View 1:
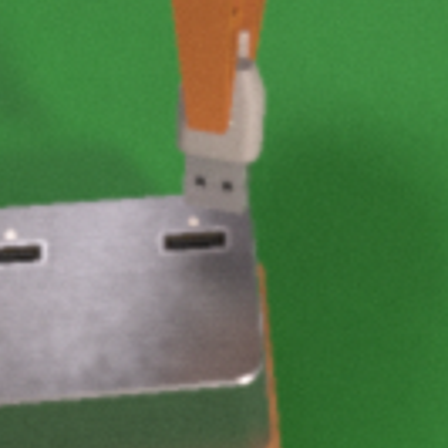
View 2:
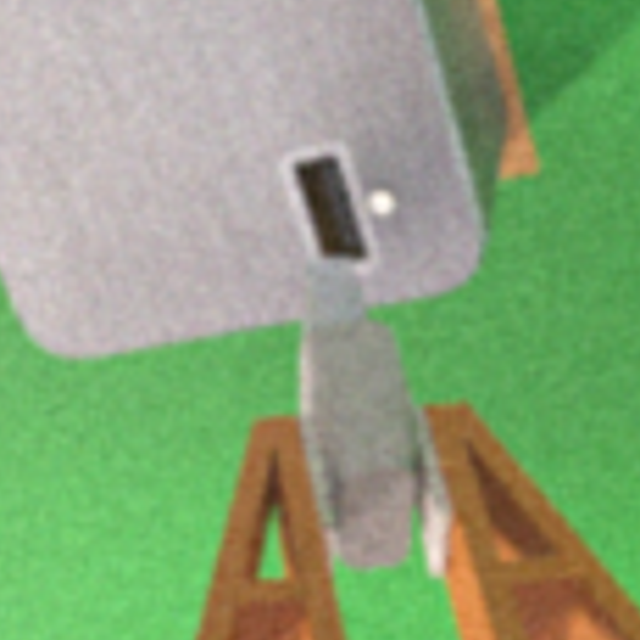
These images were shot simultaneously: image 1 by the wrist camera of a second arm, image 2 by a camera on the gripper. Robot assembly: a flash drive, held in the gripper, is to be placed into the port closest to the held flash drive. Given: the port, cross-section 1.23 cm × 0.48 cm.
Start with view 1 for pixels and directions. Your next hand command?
Tilt the flash drive's tail end 7.4 degrees to the left and 15.2 degrees toward the viewer, pivoting on its leading end. Roll it 17.9 degrees anticlockwise, as seen from its tail end. Shift the flash drive 5.0 mm to the left. Then slide it straight in.
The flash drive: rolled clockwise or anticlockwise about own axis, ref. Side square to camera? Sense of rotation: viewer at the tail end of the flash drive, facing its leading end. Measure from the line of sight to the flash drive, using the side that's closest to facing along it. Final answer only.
Clockwise
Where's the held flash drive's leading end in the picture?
(216, 204)
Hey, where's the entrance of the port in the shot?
(194, 241)
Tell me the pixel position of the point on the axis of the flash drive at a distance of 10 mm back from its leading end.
(218, 158)
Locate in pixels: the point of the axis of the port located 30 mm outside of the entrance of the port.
(181, 128)
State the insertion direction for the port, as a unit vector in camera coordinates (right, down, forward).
[-0.02, 0.66, 0.75]
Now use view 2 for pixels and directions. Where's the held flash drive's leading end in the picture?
(327, 310)
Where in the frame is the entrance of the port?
(330, 211)
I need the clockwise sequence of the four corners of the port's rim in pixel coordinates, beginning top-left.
(289, 162), (336, 152), (370, 260), (325, 268)
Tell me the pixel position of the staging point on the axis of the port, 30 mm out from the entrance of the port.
(278, 391)
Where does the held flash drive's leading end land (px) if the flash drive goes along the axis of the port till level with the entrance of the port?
(342, 254)
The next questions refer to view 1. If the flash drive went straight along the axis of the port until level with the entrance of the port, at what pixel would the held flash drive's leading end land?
(219, 239)
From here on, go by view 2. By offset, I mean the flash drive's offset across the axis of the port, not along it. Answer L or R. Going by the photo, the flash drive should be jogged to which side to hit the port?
L
